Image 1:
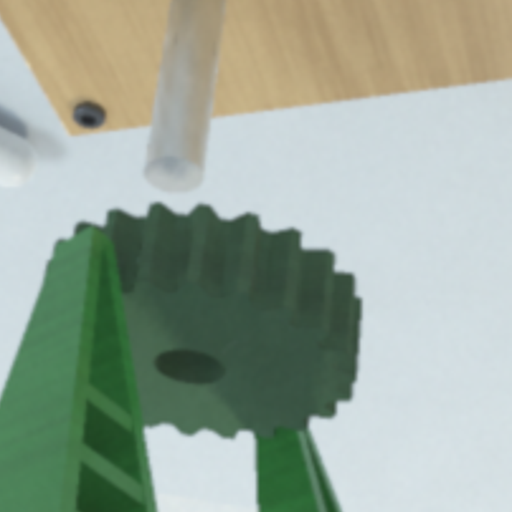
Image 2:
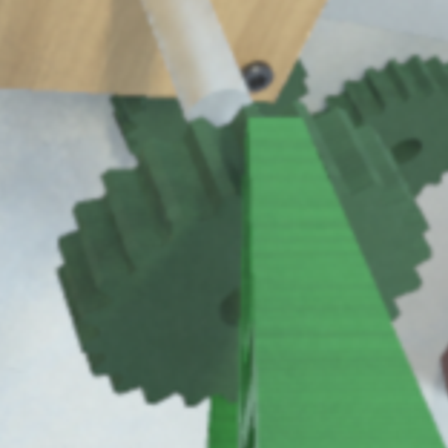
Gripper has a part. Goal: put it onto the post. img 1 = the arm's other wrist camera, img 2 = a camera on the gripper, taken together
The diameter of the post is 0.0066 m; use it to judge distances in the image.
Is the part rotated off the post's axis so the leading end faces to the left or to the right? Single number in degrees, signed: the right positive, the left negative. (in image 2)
-2

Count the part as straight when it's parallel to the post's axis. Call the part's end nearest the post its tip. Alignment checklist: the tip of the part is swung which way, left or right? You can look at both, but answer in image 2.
left

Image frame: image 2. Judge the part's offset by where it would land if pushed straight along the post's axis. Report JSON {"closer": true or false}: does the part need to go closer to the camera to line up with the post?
{"closer": false}

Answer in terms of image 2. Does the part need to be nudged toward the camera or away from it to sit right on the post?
Away from it

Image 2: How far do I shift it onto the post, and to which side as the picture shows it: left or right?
3.4 mm to the right

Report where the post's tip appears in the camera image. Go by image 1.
(173, 175)

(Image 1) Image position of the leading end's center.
(200, 292)

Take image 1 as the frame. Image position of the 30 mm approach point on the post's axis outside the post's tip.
(138, 419)

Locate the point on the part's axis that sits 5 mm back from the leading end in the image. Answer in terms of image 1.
(194, 334)

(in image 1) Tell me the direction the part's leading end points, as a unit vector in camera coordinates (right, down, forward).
[0.21, -0.83, 0.52]

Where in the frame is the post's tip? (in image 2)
(220, 112)

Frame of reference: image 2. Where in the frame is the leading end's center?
(225, 226)

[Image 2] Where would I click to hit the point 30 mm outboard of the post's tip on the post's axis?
(320, 363)

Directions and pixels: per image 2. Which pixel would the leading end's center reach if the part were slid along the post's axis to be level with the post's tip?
(180, 106)

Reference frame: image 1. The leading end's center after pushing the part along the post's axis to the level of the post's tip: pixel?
(215, 174)

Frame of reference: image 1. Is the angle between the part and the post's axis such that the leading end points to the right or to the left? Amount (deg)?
right, 1 degree

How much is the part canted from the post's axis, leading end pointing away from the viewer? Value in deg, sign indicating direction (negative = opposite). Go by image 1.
-1

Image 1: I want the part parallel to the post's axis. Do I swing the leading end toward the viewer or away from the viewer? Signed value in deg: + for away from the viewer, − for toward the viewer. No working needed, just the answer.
1
